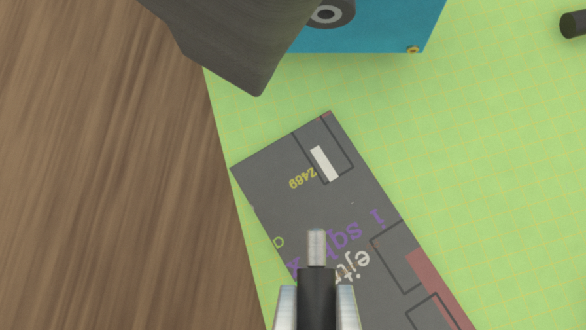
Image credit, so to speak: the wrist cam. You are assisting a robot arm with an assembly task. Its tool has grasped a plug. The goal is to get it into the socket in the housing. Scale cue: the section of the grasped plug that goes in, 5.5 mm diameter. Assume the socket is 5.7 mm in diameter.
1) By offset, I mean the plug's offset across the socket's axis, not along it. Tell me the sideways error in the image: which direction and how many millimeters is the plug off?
Left, 3.4 mm
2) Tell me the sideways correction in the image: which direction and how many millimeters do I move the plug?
Right, 3.4 mm
